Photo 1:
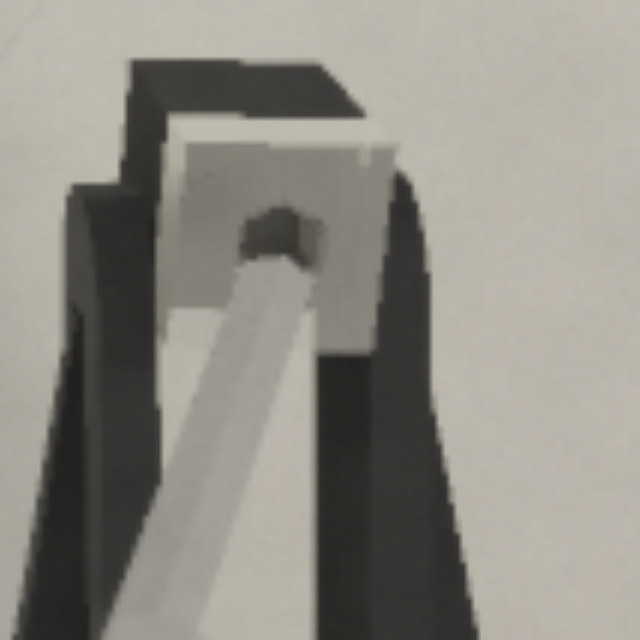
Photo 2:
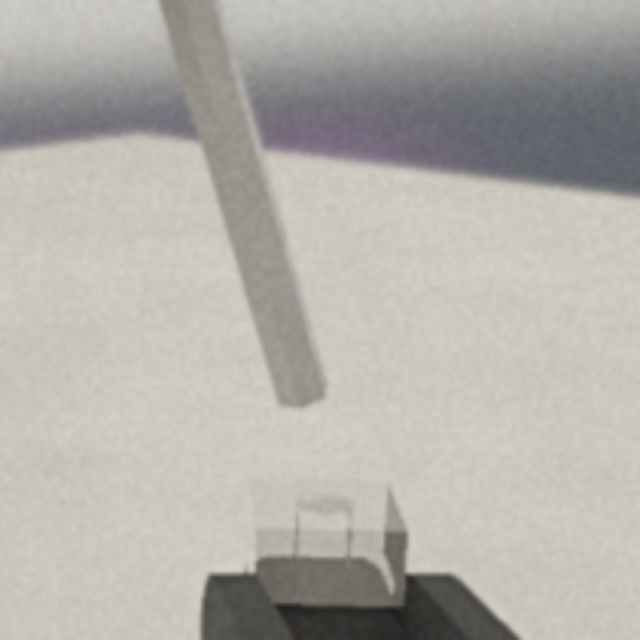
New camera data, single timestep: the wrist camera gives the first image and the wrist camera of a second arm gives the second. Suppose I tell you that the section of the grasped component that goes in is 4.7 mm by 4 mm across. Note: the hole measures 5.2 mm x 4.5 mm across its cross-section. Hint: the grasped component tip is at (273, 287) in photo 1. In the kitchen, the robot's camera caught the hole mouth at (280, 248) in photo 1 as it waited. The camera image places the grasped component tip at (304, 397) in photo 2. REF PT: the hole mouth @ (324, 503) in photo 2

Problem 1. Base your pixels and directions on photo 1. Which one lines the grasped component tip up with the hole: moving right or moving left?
Right
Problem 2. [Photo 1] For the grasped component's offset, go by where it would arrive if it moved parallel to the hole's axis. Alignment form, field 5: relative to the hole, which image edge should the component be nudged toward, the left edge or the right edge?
Right edge
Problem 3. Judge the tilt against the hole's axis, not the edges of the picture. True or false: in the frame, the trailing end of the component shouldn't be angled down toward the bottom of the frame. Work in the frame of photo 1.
True
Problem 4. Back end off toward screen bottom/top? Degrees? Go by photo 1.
Toward screen bottom, 11°
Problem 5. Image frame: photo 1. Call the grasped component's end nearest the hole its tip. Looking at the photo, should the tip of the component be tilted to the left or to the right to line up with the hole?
To the left.
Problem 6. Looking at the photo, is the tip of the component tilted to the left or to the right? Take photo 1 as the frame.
To the right.
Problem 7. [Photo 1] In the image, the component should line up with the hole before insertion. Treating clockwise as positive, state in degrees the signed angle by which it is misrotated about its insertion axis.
+12°
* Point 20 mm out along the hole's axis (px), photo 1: (351, 350)
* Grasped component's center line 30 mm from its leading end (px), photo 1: (180, 546)
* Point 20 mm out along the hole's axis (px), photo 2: (337, 270)
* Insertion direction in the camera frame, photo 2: [0.01, 0.95, 0.30]
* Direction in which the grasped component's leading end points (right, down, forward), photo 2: [0.33, 0.84, 0.43]
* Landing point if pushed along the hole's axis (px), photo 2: (299, 502)
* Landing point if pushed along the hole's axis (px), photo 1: (244, 243)
